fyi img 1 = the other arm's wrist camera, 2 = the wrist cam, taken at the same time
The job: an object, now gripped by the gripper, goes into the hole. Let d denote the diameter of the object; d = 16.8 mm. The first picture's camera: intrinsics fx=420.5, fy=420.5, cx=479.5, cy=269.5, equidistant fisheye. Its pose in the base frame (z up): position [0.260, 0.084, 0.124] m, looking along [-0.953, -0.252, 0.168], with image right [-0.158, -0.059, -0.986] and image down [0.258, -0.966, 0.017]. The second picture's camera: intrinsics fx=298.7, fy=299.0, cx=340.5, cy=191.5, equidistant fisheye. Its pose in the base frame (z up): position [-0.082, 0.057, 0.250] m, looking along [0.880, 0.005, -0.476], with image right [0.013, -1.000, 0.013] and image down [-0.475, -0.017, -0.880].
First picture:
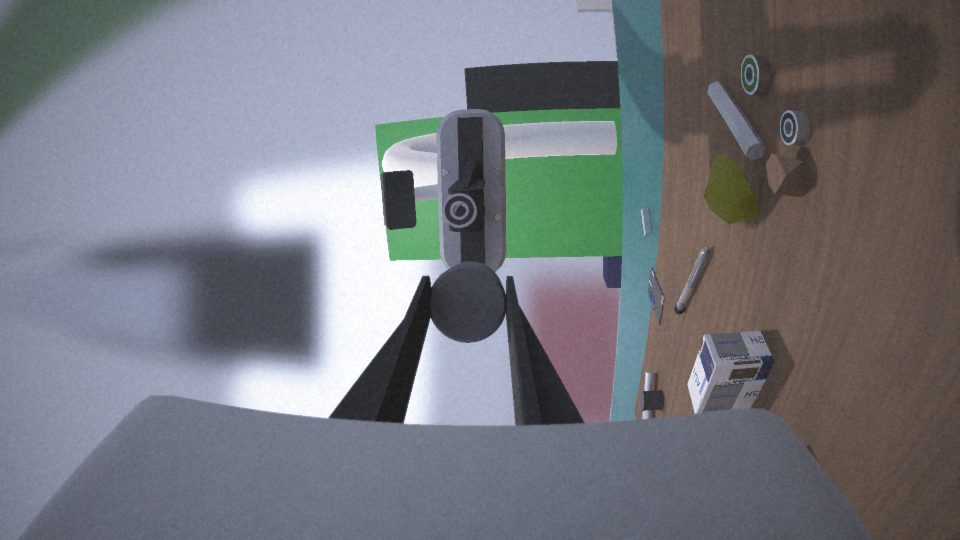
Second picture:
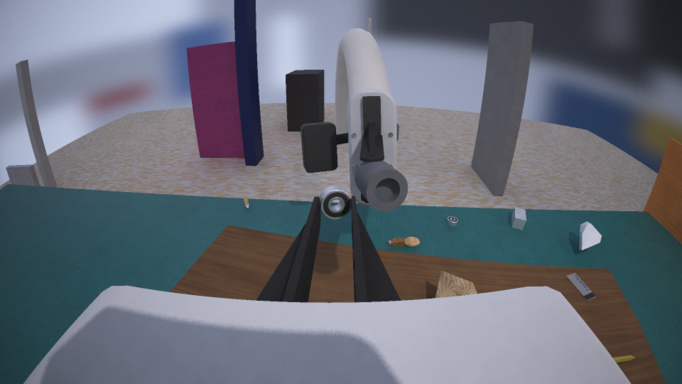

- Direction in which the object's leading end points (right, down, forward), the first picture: [-0.01, 0.06, -1.00]
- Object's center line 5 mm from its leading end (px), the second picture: [335, 203]
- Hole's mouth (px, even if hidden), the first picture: [470, 294]
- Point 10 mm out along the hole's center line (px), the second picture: [392, 196]

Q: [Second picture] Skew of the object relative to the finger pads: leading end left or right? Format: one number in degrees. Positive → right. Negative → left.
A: -12

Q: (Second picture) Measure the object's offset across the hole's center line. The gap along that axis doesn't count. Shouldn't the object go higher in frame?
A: No

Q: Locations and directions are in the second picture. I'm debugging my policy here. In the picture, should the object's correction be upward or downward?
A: Downward
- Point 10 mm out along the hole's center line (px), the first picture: [471, 291]
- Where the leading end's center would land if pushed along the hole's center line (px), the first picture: [456, 206]
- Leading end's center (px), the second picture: [334, 200]
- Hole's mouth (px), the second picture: [387, 191]
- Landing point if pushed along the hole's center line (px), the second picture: [328, 187]
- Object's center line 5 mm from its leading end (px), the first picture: [459, 211]
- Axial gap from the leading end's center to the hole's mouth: 21.2 mm
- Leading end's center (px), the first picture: [459, 210]
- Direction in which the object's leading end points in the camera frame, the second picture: [-0.19, -0.33, 0.93]

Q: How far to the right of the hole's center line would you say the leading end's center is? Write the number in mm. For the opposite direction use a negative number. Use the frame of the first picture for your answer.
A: -6.3

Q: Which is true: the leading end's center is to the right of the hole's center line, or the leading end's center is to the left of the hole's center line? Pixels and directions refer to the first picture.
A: Left
